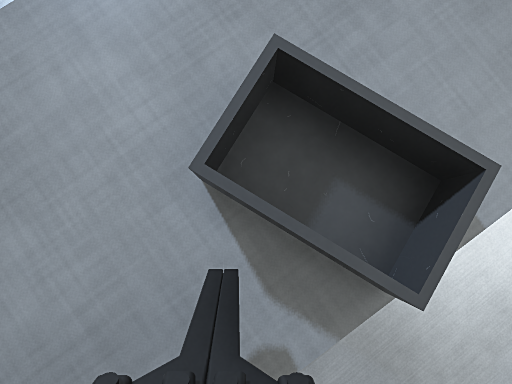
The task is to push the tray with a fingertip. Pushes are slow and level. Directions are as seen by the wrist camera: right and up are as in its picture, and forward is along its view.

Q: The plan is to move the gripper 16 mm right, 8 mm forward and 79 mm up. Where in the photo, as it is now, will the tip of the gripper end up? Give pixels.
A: (266, 82)

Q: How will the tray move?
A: It slides, and turns clockwise by about 45° (seen from above).

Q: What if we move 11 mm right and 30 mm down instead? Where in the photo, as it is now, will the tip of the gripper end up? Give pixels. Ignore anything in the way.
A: (254, 370)
